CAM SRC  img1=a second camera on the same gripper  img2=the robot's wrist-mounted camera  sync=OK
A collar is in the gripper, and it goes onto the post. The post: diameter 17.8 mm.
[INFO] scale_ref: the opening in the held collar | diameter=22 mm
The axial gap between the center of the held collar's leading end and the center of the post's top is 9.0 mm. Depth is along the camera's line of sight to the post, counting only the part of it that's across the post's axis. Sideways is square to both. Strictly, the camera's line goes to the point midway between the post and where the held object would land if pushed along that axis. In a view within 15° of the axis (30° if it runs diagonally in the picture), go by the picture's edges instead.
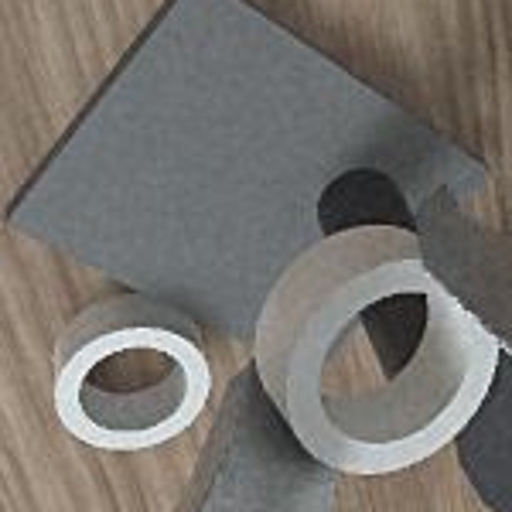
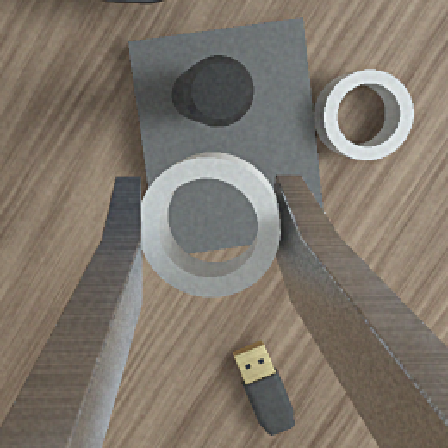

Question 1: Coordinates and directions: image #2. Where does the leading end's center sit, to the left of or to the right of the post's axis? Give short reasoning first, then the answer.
Leading end at (213, 217), post at (219, 91)
Gap along the axis ≈ 9.0 mm
Pushed straight on, it lands at (208, 210)
Its miss has a component of 9.3 px to the left
Scale that way ≈ 3.99 px/mm
Offset = 9.3 / 3.99 = 2.3 mm
Final answer: left
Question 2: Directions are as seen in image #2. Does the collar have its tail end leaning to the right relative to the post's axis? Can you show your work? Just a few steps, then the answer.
Leading end at (213, 217)
10 mm back along its center line: (208, 226)
If it were straight, that would be at (218, 226)
The difference has a component of 9.9 px to the left
At about 4.52 px/mm, that's 9.9 / 4.52 = 2.2 mm
Its tail end leans asin(2.2 / 10) = 13° that way, so its leading end points to the right
Final answer: no
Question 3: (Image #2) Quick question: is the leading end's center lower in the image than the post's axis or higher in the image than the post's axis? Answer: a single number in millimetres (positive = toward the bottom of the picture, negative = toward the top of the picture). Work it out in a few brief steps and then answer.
Leading end at (213, 217), post at (219, 91)
Gap along the axis ≈ 9.0 mm
Pushed straight on, it lands at (208, 210)
Its miss has a component of 119.0 px toward the bottom of the picture
Scale that way ≈ 3.99 px/mm
Offset = 119.0 / 3.99 = 29.8 mm
Final answer: 29.8
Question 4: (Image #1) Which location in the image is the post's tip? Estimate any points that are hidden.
(453, 394)
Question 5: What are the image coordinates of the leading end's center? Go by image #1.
(358, 327)
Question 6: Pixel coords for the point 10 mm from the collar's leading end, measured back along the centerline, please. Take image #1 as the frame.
(389, 360)
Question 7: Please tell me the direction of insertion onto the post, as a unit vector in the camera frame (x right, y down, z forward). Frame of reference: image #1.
[-0.27, -0.43, 0.86]
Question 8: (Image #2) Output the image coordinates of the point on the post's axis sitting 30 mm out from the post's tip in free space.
(239, 88)
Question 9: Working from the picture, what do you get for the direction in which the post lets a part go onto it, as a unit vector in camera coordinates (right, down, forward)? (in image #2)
[-0.02, -0.12, 0.99]
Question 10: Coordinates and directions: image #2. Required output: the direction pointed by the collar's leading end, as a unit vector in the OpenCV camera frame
[0.20, -0.12, 0.97]
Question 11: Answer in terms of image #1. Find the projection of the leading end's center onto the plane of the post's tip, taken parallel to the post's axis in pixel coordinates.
(343, 290)
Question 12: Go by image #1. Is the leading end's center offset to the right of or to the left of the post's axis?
left
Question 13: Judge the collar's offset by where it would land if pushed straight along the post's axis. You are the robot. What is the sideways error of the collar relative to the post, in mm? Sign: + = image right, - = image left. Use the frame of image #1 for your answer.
-8.5 mm
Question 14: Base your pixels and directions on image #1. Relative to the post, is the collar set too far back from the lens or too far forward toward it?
Too far forward toward the lens, 28.7 mm.
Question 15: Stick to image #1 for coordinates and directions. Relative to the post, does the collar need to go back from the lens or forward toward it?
Back from the lens, 28.7 mm.
